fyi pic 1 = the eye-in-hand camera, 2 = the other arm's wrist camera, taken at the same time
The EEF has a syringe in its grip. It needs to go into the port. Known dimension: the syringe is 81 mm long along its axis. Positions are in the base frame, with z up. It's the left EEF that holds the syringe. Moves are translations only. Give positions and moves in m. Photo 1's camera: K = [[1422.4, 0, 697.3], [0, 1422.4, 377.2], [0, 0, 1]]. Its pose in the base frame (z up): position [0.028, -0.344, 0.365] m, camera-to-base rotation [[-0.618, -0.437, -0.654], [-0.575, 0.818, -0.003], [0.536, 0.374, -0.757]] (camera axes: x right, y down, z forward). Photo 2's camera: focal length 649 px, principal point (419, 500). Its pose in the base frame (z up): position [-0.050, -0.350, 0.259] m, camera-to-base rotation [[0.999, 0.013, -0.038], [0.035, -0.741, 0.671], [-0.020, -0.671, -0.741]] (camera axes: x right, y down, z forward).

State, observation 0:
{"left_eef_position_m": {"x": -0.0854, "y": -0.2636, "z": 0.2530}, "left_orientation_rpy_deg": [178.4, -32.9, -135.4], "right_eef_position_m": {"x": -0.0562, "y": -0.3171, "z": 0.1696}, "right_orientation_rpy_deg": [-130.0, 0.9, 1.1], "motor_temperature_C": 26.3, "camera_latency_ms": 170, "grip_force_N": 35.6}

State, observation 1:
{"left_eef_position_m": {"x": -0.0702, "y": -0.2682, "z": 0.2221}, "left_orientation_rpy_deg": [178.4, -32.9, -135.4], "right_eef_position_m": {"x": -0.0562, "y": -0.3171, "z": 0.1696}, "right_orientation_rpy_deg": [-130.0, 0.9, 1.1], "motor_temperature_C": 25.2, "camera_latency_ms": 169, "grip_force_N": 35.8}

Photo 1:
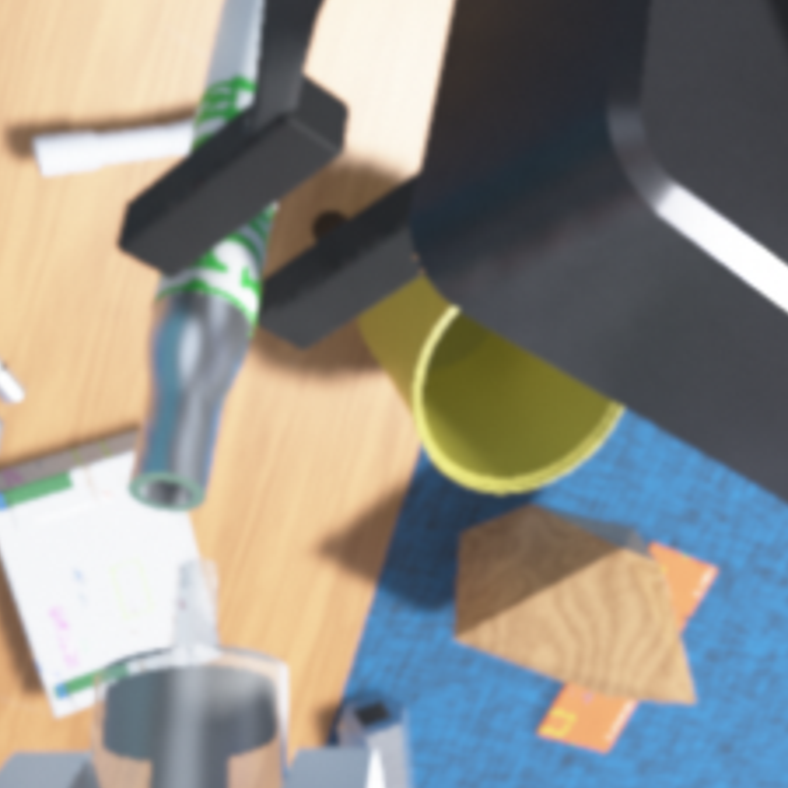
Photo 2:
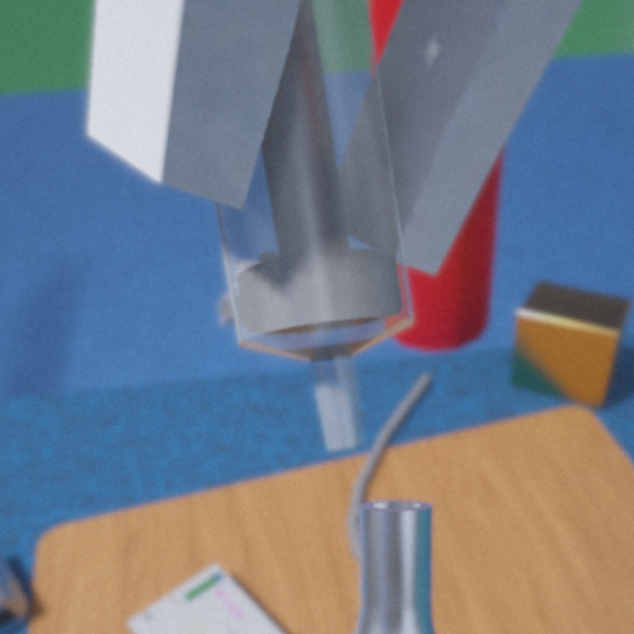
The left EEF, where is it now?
{"x": -0.0702, "y": -0.2682, "z": 0.2221}

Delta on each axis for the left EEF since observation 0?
{"x": 0.0152, "y": -0.0046, "z": -0.0309}

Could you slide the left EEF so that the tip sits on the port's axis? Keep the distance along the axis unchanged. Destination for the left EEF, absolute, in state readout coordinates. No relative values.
{"x": -0.0635, "y": -0.2690, "z": 0.2228}
